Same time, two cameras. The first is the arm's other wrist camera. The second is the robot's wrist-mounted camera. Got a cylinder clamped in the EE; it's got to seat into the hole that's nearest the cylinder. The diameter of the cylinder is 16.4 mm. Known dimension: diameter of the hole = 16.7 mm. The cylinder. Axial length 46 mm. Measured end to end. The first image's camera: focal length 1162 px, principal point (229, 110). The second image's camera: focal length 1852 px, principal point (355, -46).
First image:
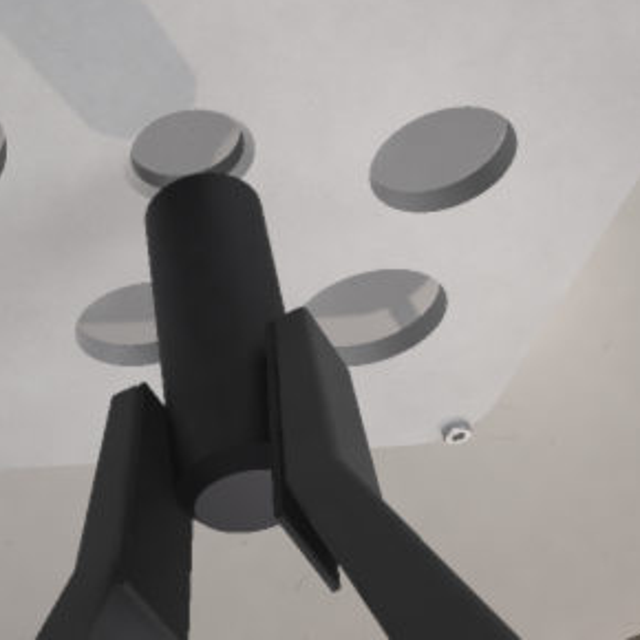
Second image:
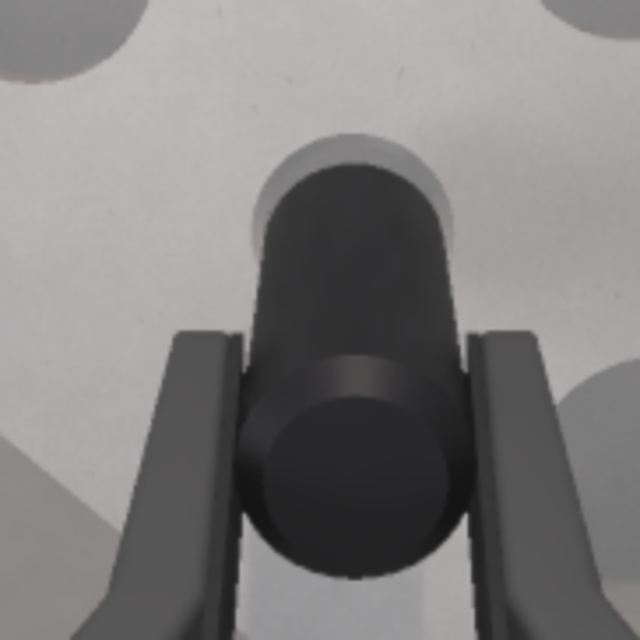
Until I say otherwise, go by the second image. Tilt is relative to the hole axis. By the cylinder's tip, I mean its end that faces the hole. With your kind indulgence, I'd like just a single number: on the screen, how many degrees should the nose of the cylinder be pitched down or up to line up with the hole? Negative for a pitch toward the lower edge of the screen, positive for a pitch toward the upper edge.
-5°
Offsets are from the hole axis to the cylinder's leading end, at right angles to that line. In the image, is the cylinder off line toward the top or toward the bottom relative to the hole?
Toward the top
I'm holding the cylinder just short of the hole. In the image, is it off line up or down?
up
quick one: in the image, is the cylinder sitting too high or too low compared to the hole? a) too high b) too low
a
